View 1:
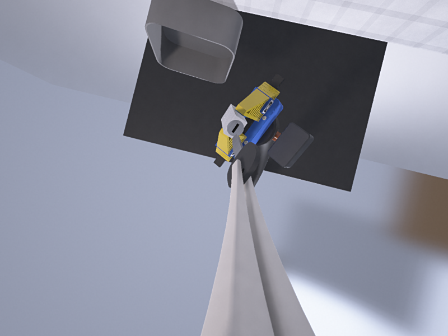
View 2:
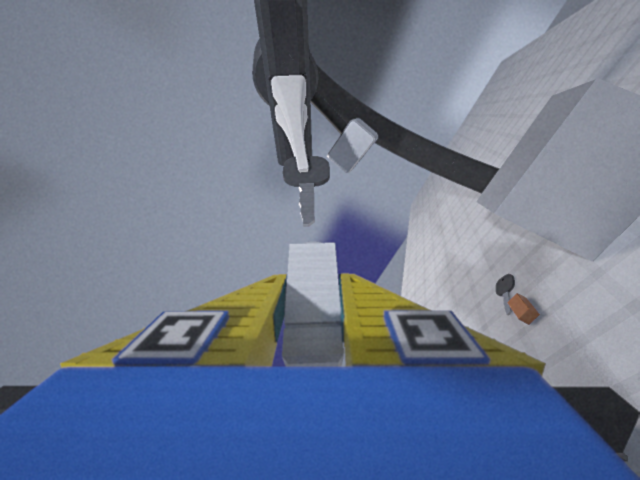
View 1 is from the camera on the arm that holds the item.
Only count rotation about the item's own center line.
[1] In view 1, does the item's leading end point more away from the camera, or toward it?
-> Away
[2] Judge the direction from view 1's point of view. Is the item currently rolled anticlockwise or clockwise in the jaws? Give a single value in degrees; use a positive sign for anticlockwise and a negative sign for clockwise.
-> 0
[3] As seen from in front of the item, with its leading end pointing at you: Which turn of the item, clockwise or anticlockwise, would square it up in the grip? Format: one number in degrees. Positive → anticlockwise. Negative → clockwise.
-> 0
